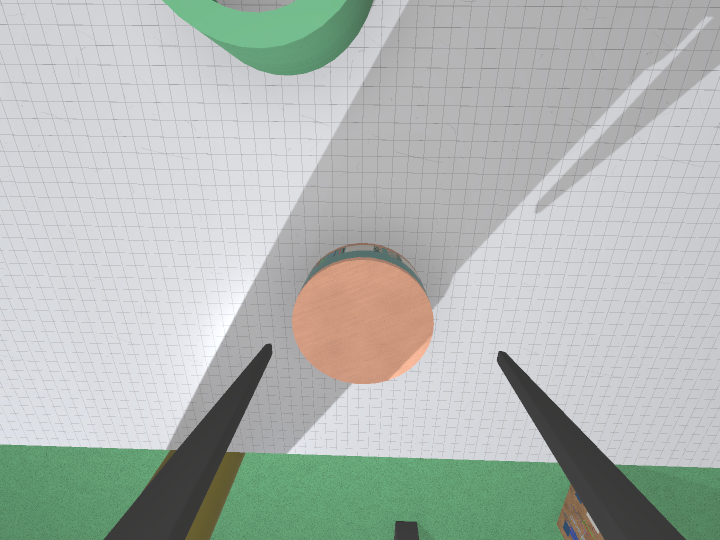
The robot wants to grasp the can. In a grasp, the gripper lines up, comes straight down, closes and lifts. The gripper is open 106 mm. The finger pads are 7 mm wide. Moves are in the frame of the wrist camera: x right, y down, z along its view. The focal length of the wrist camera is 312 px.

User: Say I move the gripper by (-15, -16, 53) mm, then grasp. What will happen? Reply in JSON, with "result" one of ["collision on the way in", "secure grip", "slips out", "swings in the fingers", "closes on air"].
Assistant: {"result": "secure grip"}

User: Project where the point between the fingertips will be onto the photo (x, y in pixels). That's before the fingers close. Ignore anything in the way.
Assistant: (354, 306)

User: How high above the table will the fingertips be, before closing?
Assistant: 20 mm
